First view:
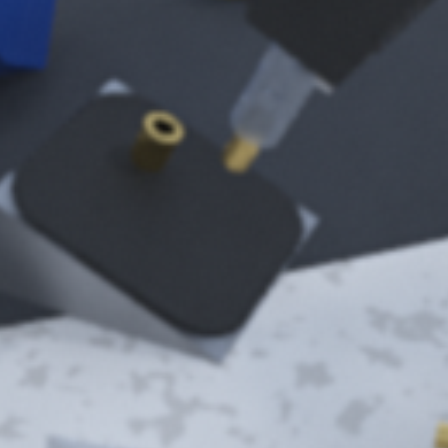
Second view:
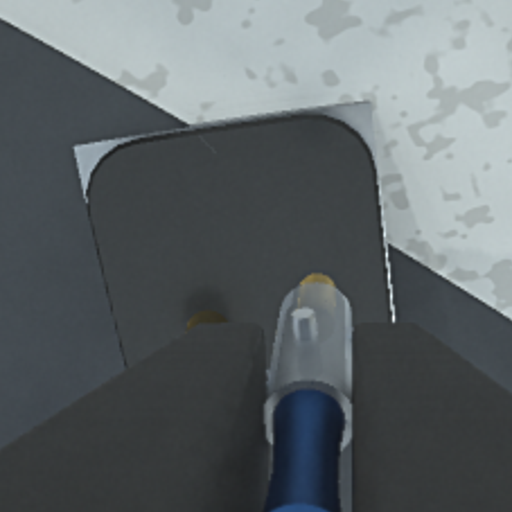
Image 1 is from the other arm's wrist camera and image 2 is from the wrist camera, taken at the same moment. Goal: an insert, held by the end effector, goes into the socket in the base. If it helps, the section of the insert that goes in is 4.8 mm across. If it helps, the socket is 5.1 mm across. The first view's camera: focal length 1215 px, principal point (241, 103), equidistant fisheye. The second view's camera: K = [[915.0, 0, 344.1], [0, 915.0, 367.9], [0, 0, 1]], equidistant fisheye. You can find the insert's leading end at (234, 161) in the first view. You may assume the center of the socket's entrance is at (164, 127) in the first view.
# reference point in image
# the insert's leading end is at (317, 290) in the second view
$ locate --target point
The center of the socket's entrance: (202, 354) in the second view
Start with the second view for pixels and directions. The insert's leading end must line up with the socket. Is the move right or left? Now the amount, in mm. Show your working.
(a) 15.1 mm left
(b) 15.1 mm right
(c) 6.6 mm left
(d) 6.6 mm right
Leading end at (317, 290), socket at (202, 354)
Gap along the axis ≈ 20.6 mm
Pushed straight in, it lands at (317, 236)
Its miss has a component of 96.8 px right
Scale that way ≈ 6.39 px/mm
Offset = 96.8 / 6.39 = 15.1 mm
Final answer: a
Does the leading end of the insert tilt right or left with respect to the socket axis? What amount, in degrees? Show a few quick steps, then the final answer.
Leading end at (317, 290)
30 mm back along its center line: (309, 403)
If it were straight, that would be at (317, 405)
The difference has a component of 8.5 px left
At about 9.79 px/mm, that's 8.5 / 9.79 = 0.9 mm
Its back end leans asin(0.9 / 30) = 2° that way, so its leading end points right
Final answer: right, 2°
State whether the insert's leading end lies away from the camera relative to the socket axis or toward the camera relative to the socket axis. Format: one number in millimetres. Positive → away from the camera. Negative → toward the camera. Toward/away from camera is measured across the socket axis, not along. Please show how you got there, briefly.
The second view: leading end at (317, 290), socket at (202, 354)
The first view: leading end at (234, 161), socket at (164, 127)
Let g be the gap along the axis, d the offset away from the second view's camera, and s the offset to the right in the second view
s ≈ 15.2 mm
In the second view it looks -11.8 mm out along the axis: 0.47 g + 0.88 d - 0.1 s = -11.8
In the first view it looks 0.4 mm out along the axis: 0.77 g + 0.3 d - 0.57 s = 0.4
Solving: g = 20.6 mm, d = -22.7 mm
Final answer: -22.7
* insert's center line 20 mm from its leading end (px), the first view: (286, 77)
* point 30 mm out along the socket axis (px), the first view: (223, 13)
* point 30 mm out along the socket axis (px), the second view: (178, 457)
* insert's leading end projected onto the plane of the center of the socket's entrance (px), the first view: (190, 237)
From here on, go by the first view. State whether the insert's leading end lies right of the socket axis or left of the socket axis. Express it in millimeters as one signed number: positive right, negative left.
14.1
